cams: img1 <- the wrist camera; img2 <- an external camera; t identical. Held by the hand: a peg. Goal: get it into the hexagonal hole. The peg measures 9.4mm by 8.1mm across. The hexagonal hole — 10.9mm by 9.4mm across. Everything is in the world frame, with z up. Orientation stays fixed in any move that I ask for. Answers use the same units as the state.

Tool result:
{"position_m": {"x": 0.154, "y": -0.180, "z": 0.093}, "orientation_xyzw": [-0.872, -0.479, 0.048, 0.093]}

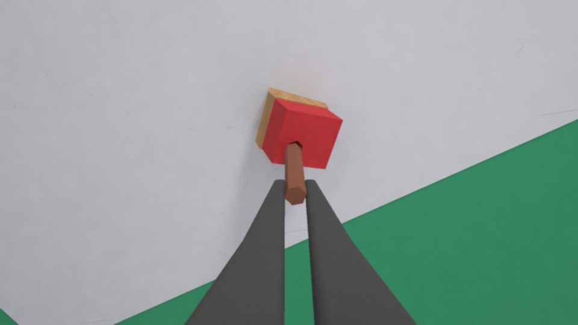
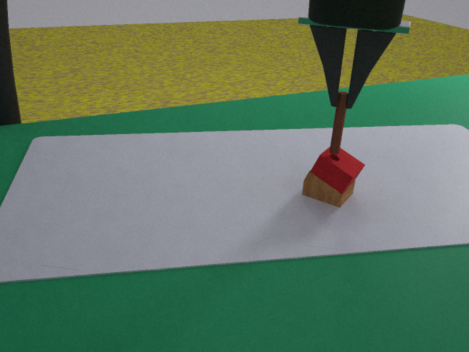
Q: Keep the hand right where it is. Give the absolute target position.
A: {"x": 0.154, "y": -0.180, "z": 0.093}
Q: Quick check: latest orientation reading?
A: [-0.872, -0.479, 0.048, 0.093]
